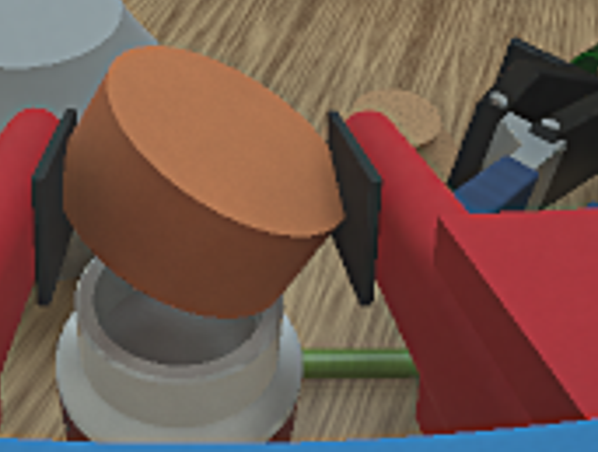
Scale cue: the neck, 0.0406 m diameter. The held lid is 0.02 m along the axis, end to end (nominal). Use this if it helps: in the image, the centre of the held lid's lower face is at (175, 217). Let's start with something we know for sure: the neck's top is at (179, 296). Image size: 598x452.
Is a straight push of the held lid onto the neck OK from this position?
No. Swing the held lid's upper end 28° to the left and 6° toward the viewer, pivoting on its bottom. Shift the held lid 0.7 mm to the right. Then slide it straight on.
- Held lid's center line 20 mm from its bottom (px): (231, 134)
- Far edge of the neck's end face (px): (179, 225)
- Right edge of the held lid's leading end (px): (286, 261)
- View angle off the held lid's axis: 56°
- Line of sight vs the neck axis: 40°
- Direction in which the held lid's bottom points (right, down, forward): [-0.48, 0.78, 0.40]
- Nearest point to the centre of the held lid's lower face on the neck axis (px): (179, 217)
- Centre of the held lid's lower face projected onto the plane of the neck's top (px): (175, 296)
